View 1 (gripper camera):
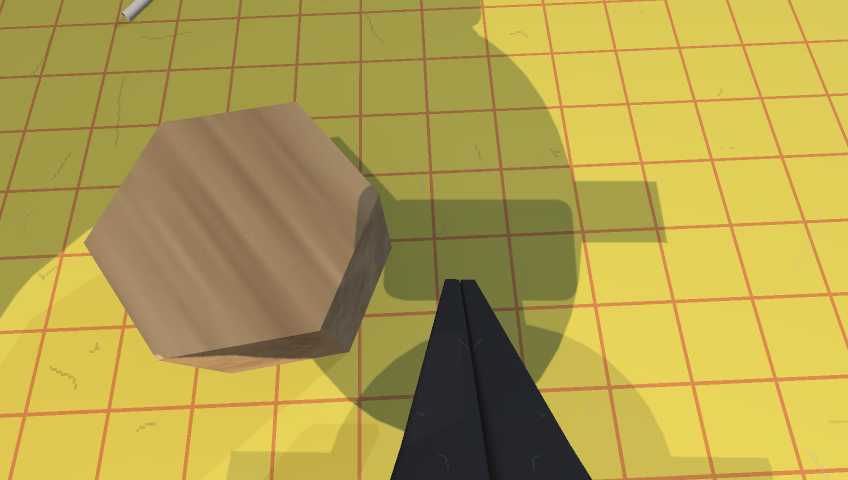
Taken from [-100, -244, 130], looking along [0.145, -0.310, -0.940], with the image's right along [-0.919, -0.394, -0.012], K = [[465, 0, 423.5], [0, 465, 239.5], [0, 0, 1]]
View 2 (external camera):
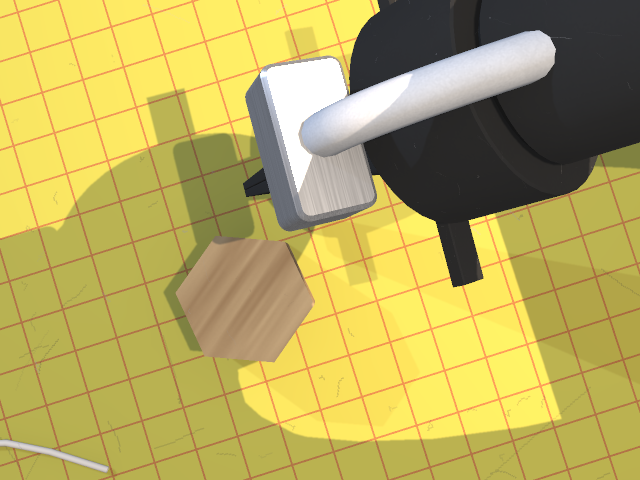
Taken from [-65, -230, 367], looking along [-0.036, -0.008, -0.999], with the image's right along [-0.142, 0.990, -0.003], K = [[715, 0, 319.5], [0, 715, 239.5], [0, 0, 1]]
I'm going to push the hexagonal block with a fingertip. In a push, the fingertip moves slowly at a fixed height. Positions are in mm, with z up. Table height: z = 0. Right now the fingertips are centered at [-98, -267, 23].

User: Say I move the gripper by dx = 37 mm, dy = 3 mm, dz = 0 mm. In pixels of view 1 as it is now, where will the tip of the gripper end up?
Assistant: [311, 259]

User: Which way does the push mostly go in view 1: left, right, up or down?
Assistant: left

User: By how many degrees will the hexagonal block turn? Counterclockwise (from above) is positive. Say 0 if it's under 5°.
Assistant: 0

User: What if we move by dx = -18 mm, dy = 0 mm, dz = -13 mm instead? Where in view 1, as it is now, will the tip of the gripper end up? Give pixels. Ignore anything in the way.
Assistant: [523, 347]

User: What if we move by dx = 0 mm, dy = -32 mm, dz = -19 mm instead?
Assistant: [495, 220]
